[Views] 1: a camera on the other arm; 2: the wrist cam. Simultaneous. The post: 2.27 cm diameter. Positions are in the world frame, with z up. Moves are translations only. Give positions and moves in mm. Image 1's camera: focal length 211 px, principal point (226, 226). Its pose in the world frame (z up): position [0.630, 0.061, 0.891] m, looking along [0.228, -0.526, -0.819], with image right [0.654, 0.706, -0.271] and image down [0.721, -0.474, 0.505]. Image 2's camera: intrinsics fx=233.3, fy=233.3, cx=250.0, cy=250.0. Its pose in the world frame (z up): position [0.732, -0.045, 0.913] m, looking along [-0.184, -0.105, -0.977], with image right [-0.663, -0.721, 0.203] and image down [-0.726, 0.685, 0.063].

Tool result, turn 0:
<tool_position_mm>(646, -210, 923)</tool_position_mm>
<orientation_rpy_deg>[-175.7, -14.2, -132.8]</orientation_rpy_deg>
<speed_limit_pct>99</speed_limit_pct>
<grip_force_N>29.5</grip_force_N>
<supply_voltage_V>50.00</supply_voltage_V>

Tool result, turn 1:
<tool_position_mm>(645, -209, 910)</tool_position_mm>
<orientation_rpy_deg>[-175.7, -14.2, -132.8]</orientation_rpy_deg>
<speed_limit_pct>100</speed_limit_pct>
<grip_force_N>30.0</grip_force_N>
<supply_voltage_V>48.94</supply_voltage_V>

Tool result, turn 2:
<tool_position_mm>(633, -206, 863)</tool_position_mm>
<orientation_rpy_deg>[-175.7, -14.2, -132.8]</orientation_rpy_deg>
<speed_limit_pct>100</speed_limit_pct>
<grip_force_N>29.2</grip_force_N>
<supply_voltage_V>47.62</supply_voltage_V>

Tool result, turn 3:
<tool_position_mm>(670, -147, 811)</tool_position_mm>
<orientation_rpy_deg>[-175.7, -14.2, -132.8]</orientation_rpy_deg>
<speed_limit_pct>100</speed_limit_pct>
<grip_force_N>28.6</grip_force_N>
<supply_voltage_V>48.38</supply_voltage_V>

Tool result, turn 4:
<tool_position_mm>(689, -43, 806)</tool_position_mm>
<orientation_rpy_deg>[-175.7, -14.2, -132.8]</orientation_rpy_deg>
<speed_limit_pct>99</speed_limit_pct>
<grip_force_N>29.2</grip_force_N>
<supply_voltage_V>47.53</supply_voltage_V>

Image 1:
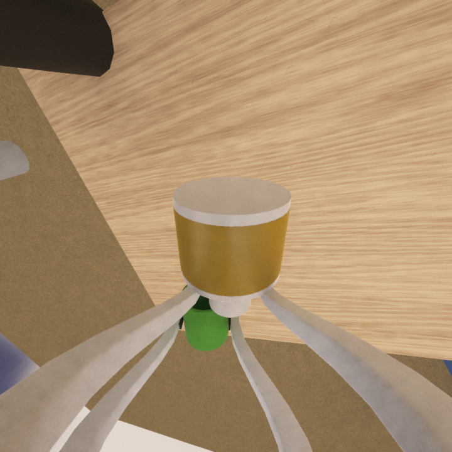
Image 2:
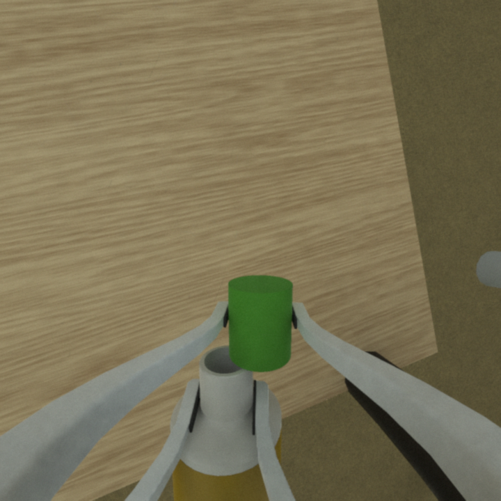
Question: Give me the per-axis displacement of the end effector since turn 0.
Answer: (43, 167, -117)
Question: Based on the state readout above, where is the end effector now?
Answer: (689, -43, 806)
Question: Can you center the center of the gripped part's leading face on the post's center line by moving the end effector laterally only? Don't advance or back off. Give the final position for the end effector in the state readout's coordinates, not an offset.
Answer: (699, -32, 808)
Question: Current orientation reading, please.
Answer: [-175.7, -14.2, -132.8]
